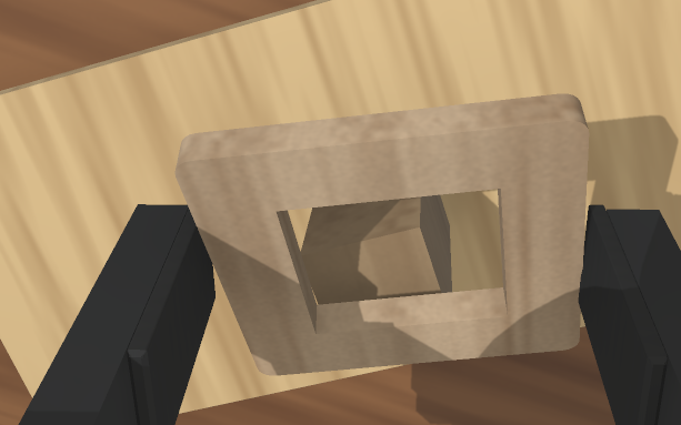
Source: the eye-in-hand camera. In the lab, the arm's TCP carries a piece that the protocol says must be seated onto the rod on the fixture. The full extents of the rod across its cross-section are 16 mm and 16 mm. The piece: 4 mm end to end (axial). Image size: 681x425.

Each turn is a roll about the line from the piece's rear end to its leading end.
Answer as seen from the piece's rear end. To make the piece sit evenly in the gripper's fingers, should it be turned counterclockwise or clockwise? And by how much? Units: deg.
clockwise, 6.9°

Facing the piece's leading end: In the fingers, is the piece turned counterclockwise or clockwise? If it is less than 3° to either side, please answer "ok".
clockwise

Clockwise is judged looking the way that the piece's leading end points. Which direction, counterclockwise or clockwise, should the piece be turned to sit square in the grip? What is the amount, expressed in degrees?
clockwise, 6.9°

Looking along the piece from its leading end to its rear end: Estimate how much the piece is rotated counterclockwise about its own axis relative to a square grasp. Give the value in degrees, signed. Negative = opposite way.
-6.9
